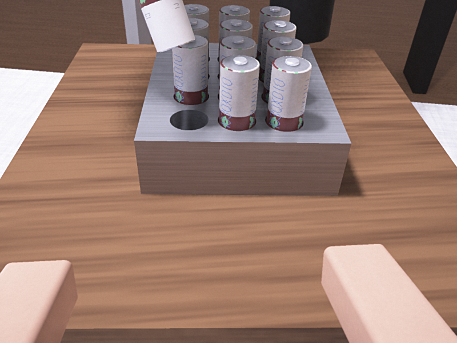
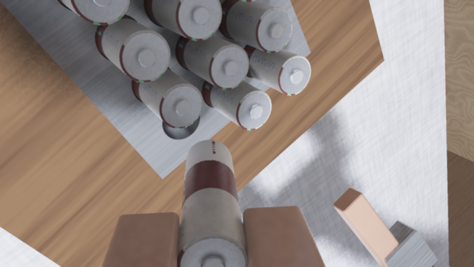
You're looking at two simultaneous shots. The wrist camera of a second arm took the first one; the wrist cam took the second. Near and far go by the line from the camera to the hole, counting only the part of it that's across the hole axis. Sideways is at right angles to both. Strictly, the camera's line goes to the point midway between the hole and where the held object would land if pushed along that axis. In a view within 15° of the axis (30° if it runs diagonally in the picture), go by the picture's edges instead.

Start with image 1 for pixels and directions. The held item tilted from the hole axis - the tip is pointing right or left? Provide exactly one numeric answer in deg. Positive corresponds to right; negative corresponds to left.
18
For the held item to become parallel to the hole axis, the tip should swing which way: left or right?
left
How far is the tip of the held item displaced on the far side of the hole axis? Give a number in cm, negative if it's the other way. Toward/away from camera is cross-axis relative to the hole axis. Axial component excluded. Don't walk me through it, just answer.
0.13
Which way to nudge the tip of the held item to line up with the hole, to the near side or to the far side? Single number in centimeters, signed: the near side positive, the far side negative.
0.13
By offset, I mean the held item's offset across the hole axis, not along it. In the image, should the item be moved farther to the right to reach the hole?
Yes
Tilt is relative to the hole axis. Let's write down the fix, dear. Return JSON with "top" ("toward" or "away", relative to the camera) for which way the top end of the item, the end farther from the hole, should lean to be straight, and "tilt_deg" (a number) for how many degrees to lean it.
{"top": "toward", "tilt_deg": 20}
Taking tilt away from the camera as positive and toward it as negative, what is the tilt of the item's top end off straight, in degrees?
+20°
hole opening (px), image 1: [189, 119]
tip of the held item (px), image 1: [176, 46]
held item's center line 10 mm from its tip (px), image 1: [166, 17]
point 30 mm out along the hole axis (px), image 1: [187, 47]
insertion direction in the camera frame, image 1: [-0.03, 0.78, 0.63]
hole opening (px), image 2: [181, 120]
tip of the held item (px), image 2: [209, 160]
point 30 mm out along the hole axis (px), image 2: [219, 154]
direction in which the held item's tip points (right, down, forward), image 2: [-0.08, -0.35, 0.93]
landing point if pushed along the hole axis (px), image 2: [172, 125]
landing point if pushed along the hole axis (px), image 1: [179, 118]
